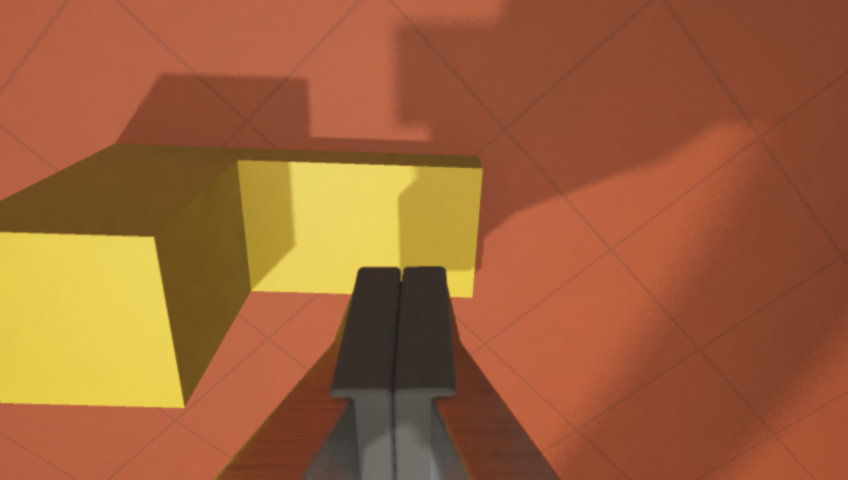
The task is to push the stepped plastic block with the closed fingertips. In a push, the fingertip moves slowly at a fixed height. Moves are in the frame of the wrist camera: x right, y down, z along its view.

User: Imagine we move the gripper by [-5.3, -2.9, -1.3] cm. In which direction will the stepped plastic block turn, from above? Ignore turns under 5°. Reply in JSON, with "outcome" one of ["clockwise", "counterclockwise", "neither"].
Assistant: {"outcome": "counterclockwise"}

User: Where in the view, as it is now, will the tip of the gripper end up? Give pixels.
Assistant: [143, 174]

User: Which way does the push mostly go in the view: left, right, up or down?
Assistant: left

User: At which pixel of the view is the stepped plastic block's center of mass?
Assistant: [206, 247]

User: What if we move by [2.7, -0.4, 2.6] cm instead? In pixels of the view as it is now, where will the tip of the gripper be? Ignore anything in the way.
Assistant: [504, 281]

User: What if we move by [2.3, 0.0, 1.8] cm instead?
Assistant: [491, 300]

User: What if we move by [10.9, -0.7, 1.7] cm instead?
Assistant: [823, 273]

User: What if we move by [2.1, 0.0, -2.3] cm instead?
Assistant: [511, 324]

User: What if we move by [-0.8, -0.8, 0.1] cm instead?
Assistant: [366, 275]

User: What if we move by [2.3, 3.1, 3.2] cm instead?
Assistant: [489, 402]
